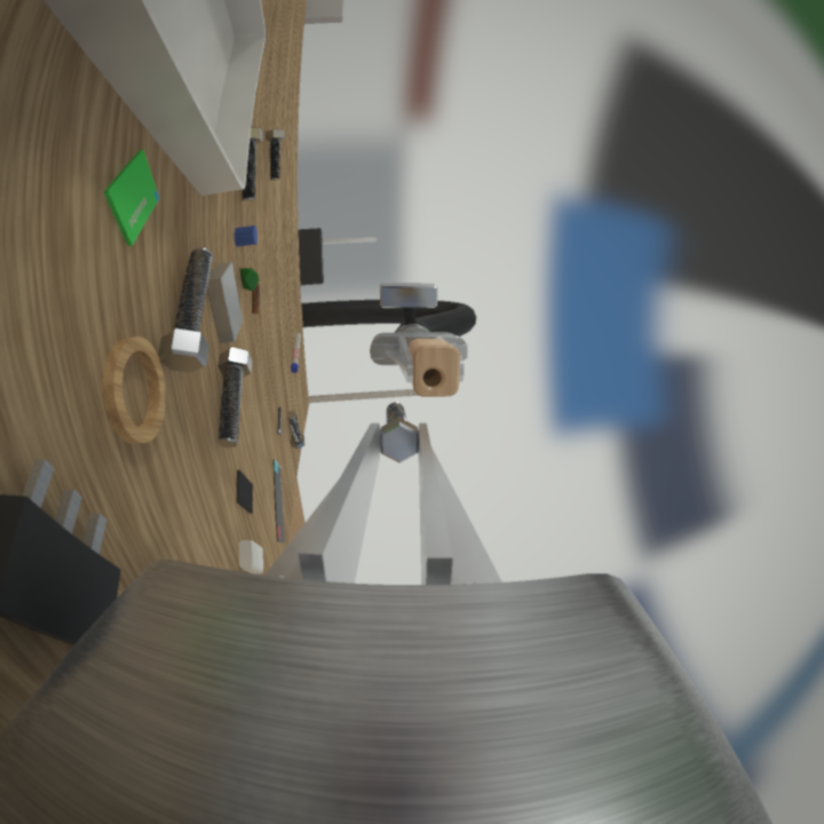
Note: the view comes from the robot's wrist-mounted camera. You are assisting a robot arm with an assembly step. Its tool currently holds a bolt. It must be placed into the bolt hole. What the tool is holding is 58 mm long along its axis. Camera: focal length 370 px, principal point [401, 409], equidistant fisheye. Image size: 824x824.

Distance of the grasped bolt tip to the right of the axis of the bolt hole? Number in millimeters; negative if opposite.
-27.4
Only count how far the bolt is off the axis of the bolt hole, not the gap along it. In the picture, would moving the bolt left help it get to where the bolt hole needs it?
No
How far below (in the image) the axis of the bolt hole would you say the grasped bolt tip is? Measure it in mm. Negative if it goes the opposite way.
14.9
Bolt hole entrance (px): [432, 378]
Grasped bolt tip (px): [395, 410]
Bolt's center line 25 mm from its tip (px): [396, 422]
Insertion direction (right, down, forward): [-0.05, -0.27, 0.96]
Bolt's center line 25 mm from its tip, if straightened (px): [396, 422]
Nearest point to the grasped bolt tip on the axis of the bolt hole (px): [438, 387]
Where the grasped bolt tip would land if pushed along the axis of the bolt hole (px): [393, 399]
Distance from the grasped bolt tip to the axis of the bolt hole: 31.2 mm
